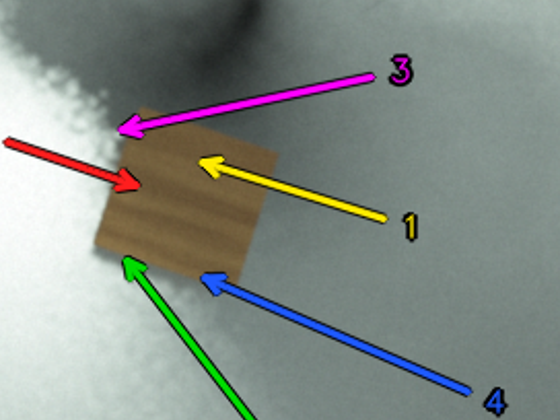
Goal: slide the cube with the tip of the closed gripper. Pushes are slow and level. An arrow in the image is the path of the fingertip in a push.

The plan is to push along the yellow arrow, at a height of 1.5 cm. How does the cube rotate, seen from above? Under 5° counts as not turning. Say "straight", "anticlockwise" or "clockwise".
anticlockwise
